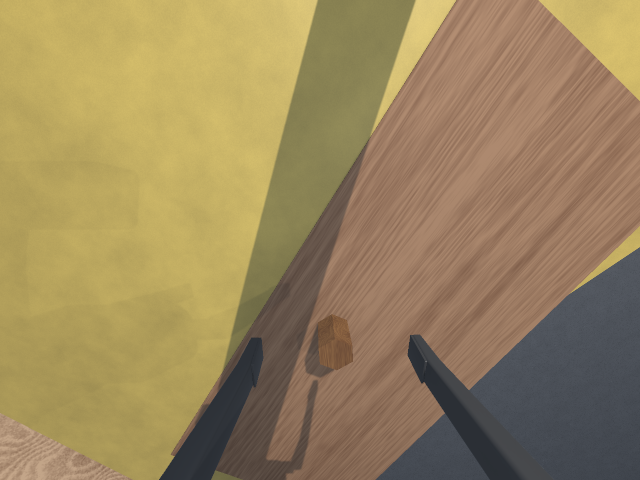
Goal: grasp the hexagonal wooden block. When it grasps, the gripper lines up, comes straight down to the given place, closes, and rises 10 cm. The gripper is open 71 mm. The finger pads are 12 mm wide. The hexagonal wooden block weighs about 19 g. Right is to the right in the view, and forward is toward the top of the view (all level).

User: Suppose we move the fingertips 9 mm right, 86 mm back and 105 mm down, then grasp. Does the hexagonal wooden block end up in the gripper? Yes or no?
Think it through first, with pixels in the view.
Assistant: Open fingertips: (298, 339) and (368, 338)
Their height above the table: 16 mm
Way in: clear.
The fingers overlap it by 22 mm from their tips.
Width at the pads: 31 mm
Once gripped, the pads press on it head-on.
Weight: about 19 g
Center of mass: (334, 340), 0 mm horizontally from the middle of where it's gripped
The pads can hold that.
Answer: Yes
